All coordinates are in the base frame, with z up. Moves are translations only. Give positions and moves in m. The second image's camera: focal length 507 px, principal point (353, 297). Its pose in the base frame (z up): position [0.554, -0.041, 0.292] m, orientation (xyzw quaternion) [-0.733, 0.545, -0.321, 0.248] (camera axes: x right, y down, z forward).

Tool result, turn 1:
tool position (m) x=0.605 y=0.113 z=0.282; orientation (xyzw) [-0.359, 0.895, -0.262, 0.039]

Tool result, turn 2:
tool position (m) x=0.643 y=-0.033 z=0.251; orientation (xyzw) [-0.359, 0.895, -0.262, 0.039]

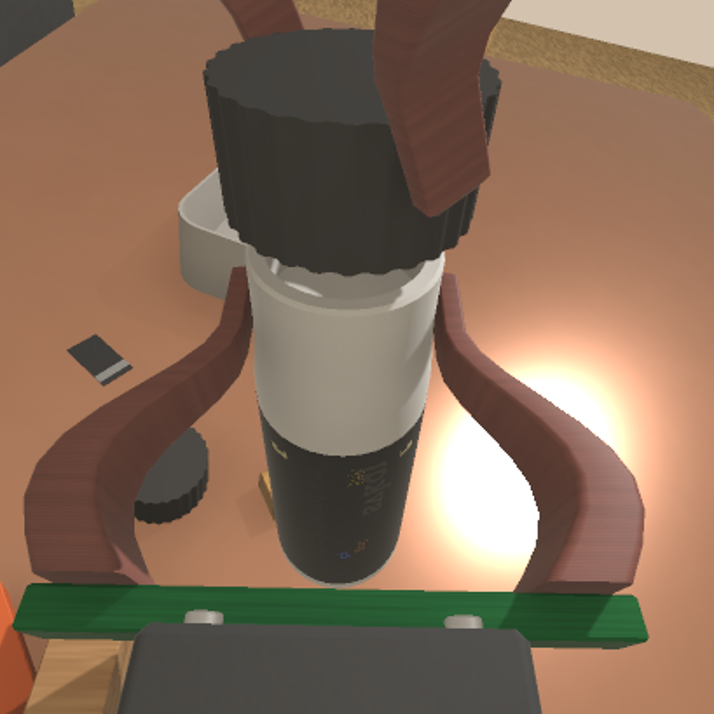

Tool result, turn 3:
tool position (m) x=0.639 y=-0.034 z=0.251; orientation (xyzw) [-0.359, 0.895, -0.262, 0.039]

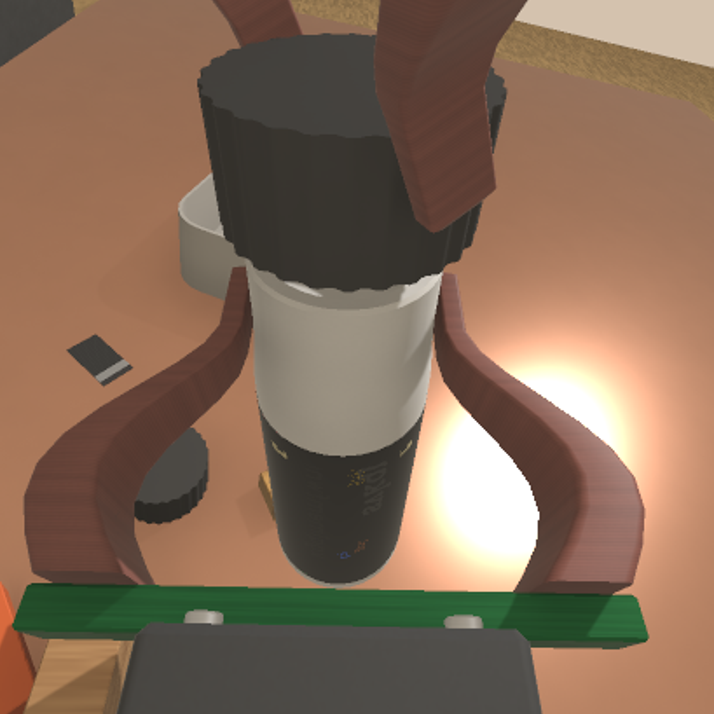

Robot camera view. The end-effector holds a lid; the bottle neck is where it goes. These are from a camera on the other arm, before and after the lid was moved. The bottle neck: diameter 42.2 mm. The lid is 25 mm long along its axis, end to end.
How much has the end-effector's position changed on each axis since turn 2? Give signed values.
x=-0.004 y=-0.001 z=0.000
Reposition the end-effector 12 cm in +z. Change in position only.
x=0.000 y=0.000 z=0.120
